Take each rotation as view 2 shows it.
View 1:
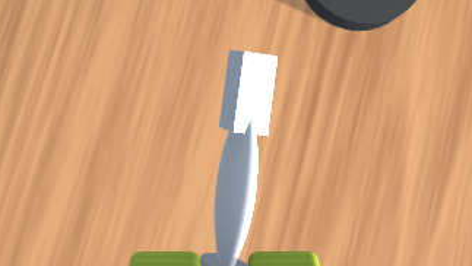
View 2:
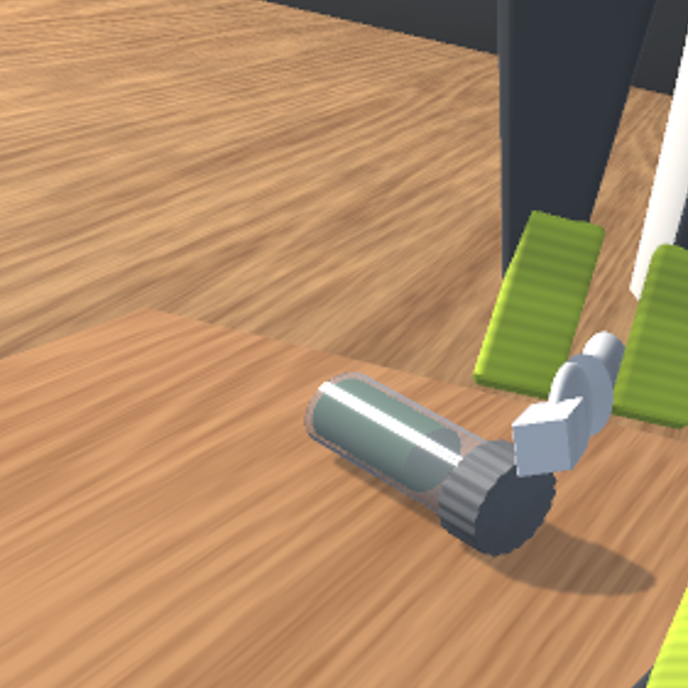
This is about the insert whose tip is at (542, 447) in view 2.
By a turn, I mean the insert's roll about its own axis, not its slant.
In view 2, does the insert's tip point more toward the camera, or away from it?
Toward
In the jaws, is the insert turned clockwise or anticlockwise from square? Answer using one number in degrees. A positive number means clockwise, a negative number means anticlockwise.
-22
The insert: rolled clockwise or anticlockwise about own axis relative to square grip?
Anticlockwise
